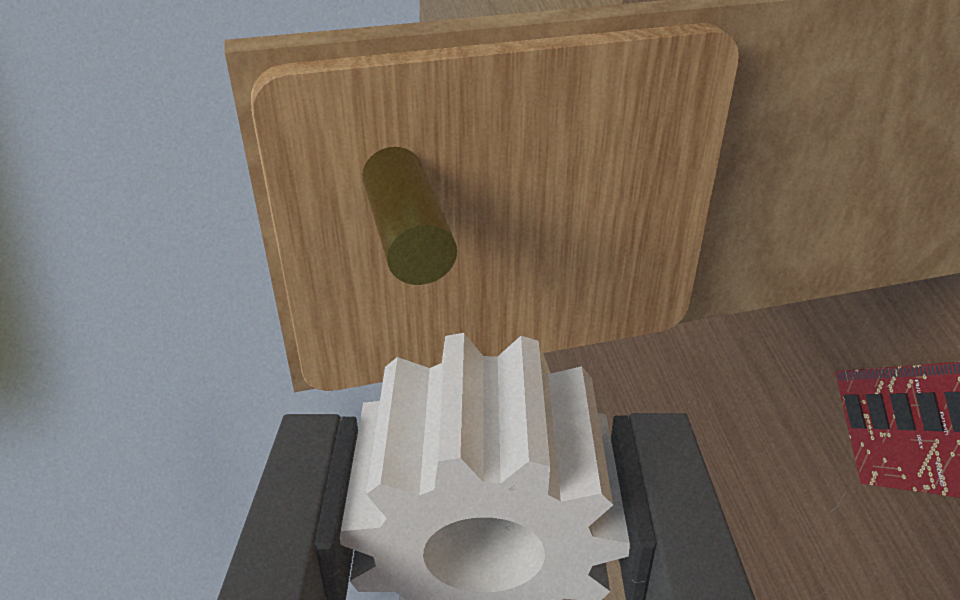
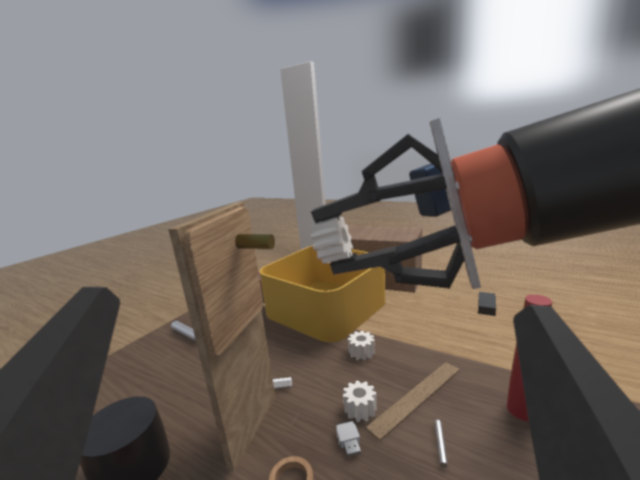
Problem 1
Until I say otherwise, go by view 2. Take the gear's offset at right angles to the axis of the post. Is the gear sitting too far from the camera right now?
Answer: No
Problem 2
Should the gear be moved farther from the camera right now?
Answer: Yes
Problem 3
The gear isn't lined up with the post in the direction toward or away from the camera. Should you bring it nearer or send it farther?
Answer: Farther
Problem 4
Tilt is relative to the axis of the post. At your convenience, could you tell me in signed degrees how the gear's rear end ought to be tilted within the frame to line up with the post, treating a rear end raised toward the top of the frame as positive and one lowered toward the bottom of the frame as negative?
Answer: -15°
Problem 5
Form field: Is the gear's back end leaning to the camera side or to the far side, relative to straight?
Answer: The back end leans 3° to the camera side.
